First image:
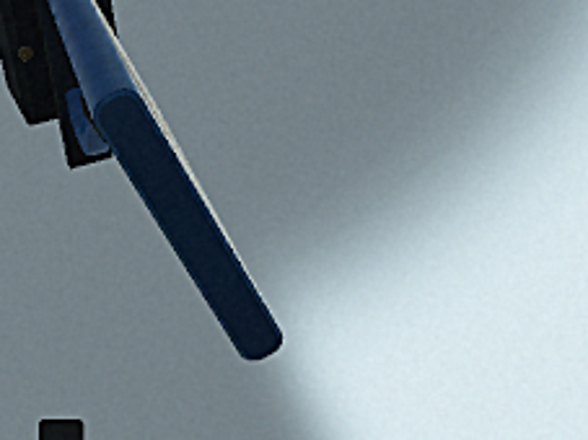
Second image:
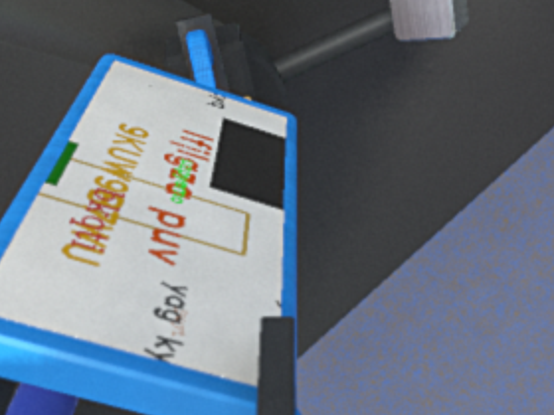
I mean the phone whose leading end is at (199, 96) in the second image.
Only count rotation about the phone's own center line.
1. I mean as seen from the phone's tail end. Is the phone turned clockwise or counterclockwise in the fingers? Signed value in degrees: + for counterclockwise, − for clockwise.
-20

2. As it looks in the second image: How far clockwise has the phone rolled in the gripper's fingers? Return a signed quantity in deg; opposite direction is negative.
20

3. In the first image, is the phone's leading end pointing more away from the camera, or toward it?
toward

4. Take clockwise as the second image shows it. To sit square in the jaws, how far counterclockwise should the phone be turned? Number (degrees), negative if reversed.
20
